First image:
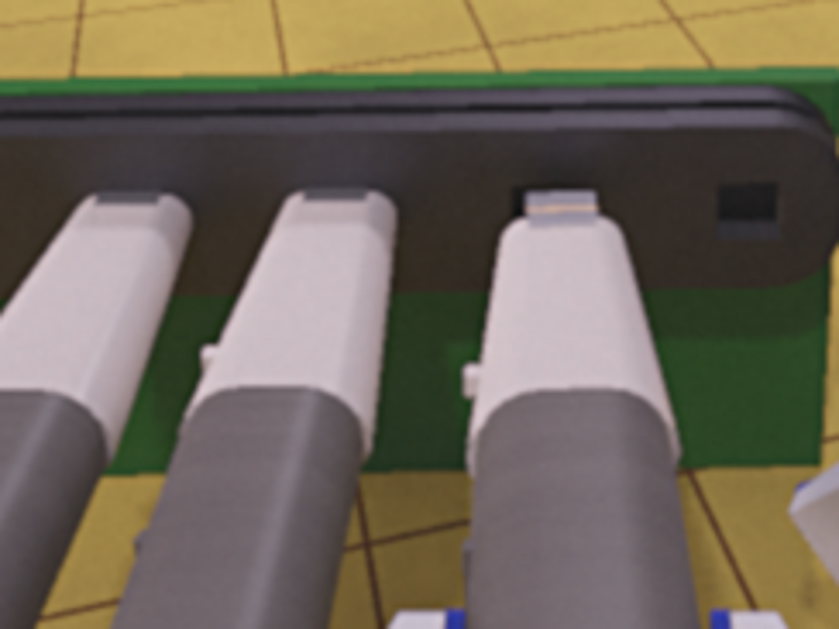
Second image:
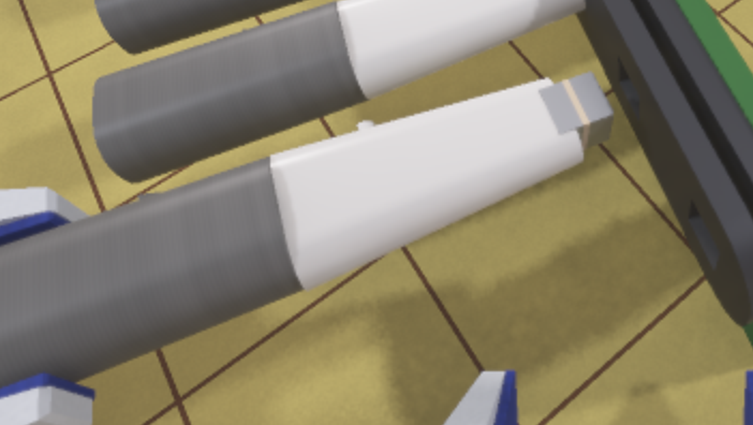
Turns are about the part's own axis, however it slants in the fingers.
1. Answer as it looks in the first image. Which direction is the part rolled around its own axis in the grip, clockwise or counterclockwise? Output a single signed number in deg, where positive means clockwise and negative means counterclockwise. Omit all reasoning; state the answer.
0

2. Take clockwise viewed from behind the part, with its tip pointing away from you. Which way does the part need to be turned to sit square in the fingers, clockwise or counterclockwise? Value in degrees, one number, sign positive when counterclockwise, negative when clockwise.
0

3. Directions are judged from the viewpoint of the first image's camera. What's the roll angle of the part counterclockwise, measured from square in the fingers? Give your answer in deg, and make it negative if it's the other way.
0

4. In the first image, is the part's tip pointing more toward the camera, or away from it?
Away
